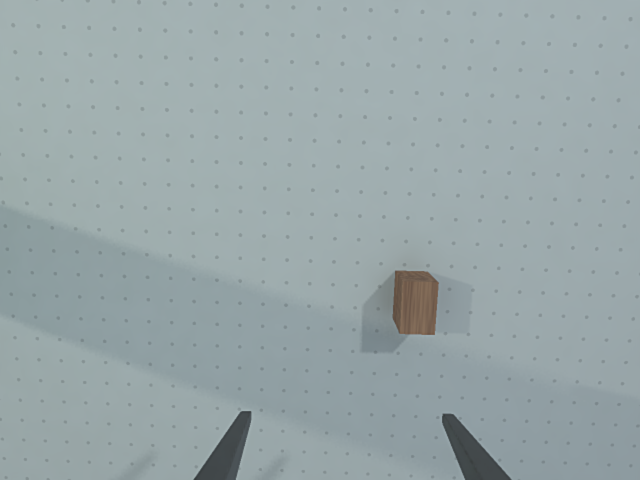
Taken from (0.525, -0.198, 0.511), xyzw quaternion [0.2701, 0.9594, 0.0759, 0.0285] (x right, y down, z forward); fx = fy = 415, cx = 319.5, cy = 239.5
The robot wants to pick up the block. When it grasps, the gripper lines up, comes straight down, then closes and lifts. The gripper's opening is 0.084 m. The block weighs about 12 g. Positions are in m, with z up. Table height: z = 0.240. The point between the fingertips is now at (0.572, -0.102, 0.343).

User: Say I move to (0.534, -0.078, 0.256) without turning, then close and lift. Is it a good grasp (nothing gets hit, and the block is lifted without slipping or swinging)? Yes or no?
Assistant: No
